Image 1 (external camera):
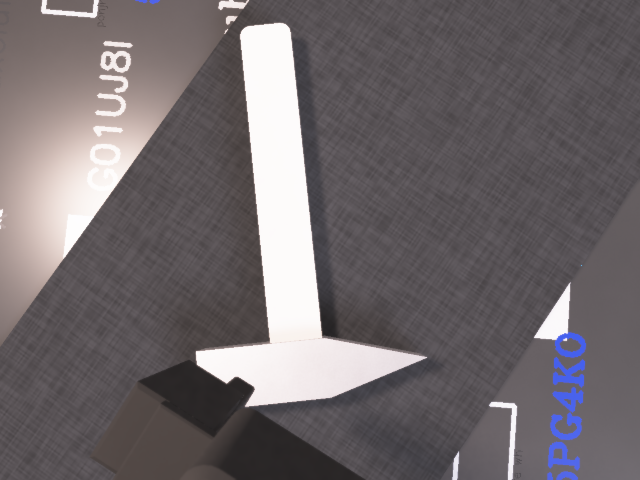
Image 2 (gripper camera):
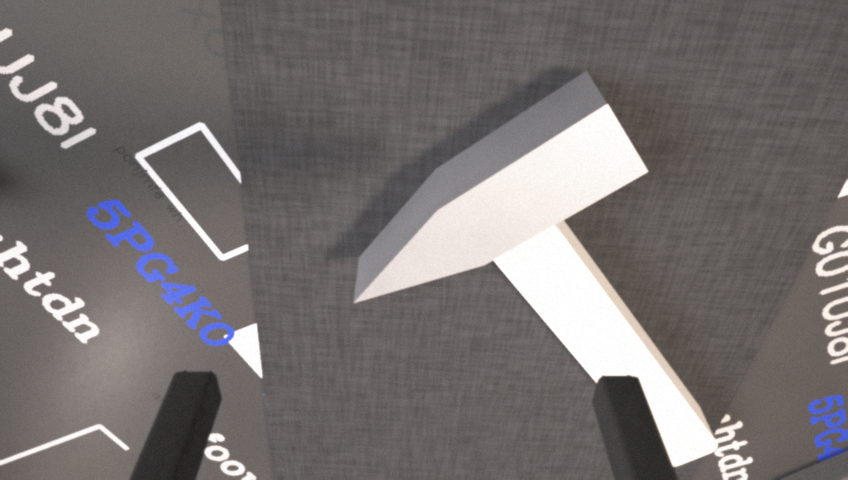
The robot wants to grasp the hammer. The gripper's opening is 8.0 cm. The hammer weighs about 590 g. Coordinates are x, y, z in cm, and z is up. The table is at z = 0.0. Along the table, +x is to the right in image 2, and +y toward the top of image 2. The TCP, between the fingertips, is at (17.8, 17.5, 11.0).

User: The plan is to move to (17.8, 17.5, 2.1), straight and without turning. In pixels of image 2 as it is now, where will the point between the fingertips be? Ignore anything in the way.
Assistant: (411, 179)

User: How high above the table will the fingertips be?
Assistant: 2.1 cm

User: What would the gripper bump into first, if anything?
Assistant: The hammer

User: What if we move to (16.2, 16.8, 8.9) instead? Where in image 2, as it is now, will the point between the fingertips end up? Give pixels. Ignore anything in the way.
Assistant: (346, 339)

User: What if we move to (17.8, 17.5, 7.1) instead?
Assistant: (409, 272)

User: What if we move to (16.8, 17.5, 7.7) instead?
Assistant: (372, 286)

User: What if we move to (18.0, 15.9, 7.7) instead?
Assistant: (416, 330)

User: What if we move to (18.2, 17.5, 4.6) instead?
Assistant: (425, 220)

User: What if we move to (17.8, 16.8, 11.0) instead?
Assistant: (408, 403)
